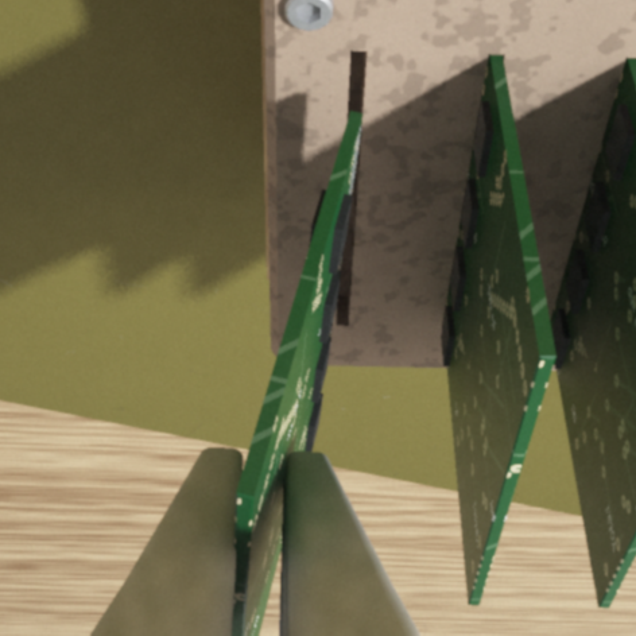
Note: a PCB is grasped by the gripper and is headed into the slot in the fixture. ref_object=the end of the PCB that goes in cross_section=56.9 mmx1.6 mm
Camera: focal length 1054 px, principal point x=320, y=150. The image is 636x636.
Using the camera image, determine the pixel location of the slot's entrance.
x=349, y=206
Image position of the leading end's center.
x=336, y=261
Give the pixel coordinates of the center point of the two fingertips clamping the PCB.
x=263, y=471
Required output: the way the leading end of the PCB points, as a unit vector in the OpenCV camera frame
[0.21, -0.67, 0.71]
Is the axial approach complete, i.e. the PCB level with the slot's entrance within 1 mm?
no
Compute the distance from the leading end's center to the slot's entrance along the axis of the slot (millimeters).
9.0 mm
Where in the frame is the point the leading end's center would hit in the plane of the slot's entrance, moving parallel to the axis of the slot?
x=336, y=213
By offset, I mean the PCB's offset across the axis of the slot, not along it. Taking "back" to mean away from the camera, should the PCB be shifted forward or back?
forward
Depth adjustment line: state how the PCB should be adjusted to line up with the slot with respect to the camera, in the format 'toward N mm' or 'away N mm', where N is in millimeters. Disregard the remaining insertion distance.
toward 1.5 mm
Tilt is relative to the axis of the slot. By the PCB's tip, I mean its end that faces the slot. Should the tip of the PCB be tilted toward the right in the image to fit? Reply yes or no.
no
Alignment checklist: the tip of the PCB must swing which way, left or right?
left
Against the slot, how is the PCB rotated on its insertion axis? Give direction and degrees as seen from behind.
Clockwise 3°
